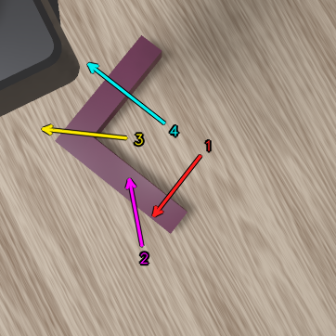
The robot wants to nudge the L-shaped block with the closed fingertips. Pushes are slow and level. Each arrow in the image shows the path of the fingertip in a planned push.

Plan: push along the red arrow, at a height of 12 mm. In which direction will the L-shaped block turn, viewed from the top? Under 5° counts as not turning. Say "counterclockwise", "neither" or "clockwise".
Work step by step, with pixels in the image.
The push goes from (200, 156) to (154, 215).
In the image, it goes mostly down.
The center of mass is at (120, 137).
The push's line passes right of the center of mass.
Pushing down, right of the center of mass, turns it clockwise.
Answer: clockwise
